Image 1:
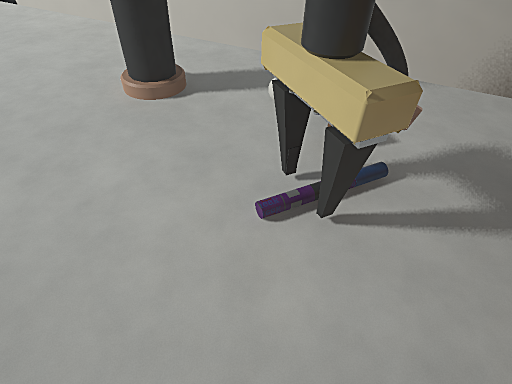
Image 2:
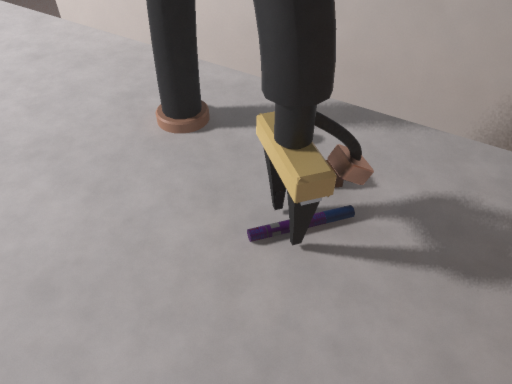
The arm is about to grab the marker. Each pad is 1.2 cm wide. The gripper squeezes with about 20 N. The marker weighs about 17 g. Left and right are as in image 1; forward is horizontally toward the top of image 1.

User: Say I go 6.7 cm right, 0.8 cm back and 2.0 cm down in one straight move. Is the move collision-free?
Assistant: No
